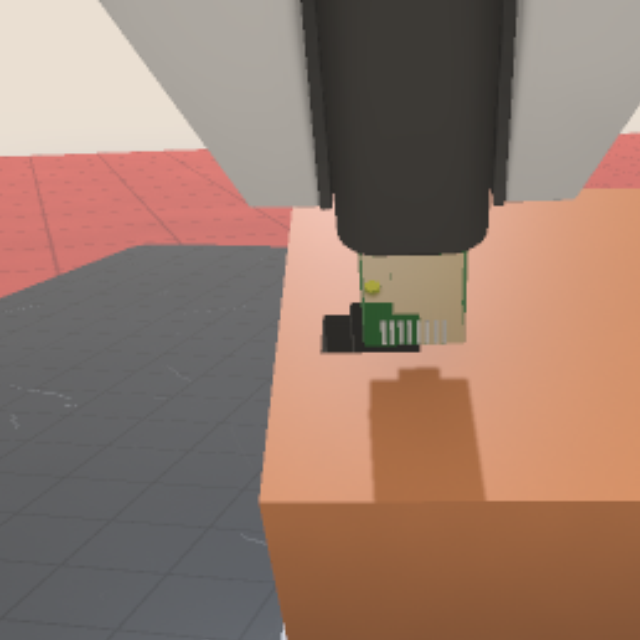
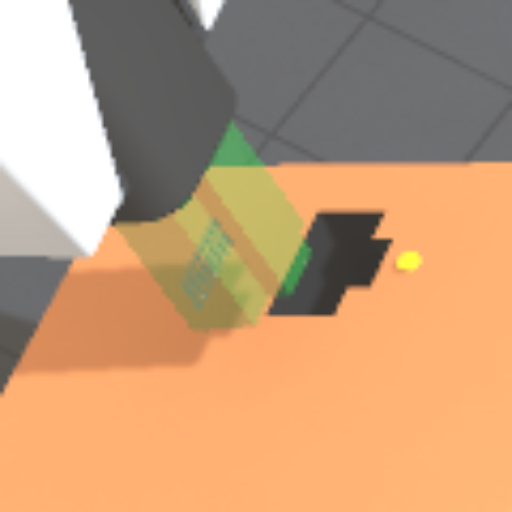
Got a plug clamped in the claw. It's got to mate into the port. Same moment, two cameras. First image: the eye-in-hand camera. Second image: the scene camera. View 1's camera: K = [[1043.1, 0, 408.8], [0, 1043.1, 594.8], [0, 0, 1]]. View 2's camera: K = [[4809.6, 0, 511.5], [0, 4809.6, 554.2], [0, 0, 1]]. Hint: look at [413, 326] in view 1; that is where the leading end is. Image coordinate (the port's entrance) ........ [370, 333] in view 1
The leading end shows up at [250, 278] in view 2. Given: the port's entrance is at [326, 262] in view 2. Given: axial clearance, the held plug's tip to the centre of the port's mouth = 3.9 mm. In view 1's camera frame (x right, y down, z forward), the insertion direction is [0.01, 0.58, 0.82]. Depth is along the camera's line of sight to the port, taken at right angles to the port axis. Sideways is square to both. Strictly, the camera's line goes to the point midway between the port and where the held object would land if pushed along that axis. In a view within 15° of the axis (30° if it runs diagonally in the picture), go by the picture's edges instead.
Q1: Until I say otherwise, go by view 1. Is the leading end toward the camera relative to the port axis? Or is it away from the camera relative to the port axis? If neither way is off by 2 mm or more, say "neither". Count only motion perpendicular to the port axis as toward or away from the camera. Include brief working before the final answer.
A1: View 1: leading end at [413, 326], port at [370, 333]
View 2: leading end at [250, 278], port at [326, 262]
Let g be the gap along the axis, d the offset away from view 1's camera, and s the offset to the right in view 1
s ≈ 5.2 mm
In view 1 it looks 0.6 mm out along the axis: 0.76 g + 0.65 d - 0.02 s = 0.6
In view 2 it looks 2.3 mm out along the axis: 0.79 g - 0.43 d - 0.45 s = 2.3
Solving: g = 3.9 mm, d = -3.5 mm
Answer: toward
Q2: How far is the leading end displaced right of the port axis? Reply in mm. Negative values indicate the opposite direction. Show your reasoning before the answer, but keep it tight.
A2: Leading end at [413, 326], port at [370, 333]
Gap along the axis ≈ 3.9 mm
Pushed straight in, it lands at [414, 351]
Its miss has a component of 42.6 px right
Scale that way ≈ 8.22 px/mm
Offset = 42.6 / 8.22 = 5.2 mm
Answer: 5.2
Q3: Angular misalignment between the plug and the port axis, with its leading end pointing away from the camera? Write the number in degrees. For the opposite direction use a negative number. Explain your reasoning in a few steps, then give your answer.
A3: Leading end at [413, 326]
30 mm back along its center line: [410, 86]
If it were straight, that would be at [410, 75]
The difference has a component of 11.0 px toward the camera
At about 5.68 px/mm, that's 11.0 / 5.68 = 1.9 mm
Its tail end leans asin(1.9 / 30) = 4° that way, so its leading end points away from the camera
Answer: 4
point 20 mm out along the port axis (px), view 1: [362, 187]
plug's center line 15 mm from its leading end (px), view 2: [162, 158]
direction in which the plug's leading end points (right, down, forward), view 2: [0.45, 0.63, 0.64]
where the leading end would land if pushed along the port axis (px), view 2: [270, 309]
